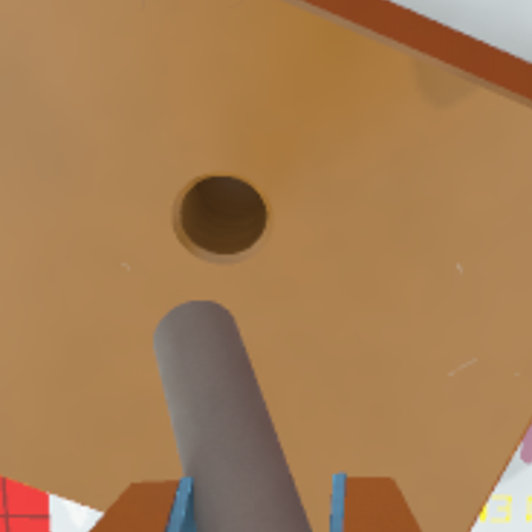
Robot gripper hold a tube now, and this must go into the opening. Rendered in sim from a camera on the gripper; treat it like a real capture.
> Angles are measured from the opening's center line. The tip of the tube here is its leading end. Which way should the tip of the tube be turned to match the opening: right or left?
Right

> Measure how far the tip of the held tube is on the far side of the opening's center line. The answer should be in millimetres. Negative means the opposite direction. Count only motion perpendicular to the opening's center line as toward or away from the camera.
3.1

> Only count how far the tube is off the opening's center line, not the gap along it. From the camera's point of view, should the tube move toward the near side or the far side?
Toward the near side.

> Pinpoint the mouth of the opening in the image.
(222, 218)

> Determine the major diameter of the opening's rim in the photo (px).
88 px

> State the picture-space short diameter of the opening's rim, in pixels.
79 px

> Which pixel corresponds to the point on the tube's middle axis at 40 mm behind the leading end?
(251, 523)

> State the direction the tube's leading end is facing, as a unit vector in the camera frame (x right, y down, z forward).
[-0.31, -0.32, 0.90]

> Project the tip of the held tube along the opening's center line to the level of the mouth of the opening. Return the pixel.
(224, 237)

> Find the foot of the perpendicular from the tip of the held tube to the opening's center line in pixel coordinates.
(193, 316)
